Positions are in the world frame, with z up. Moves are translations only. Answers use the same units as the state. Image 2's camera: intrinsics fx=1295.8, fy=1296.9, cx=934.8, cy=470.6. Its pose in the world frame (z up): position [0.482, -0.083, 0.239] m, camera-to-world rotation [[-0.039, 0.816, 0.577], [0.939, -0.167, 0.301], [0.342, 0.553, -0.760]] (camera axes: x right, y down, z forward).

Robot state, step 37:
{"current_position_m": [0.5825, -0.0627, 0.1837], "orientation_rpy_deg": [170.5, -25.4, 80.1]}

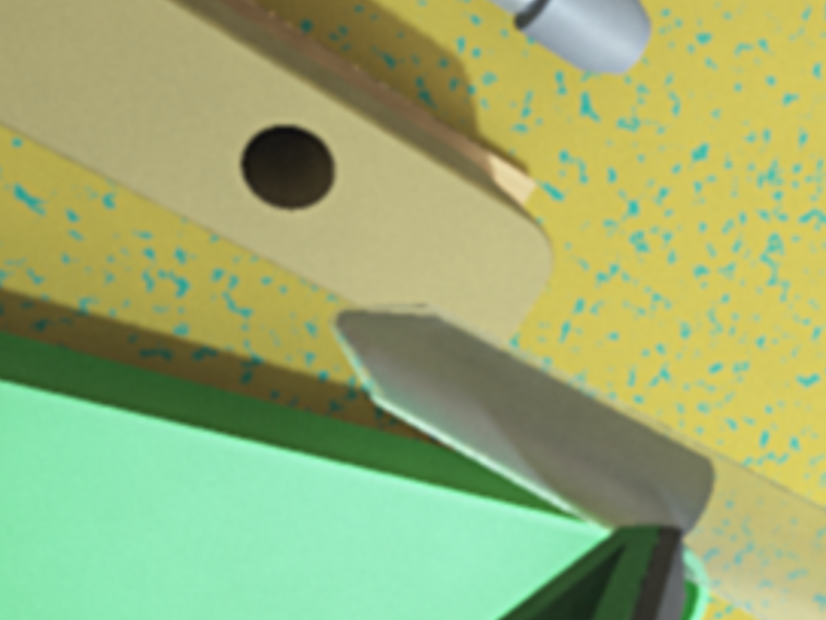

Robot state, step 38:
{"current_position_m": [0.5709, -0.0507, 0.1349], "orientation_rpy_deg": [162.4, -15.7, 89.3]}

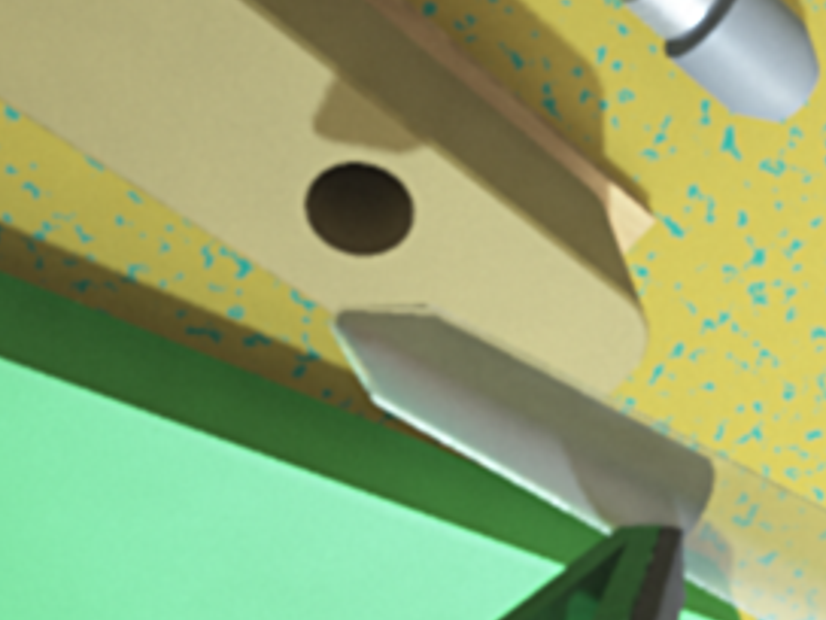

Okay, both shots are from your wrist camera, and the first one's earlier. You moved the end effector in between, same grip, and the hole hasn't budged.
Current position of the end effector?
[0.5709, -0.0507, 0.1349]
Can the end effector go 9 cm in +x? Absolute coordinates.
[0.6609, -0.0507, 0.1349]
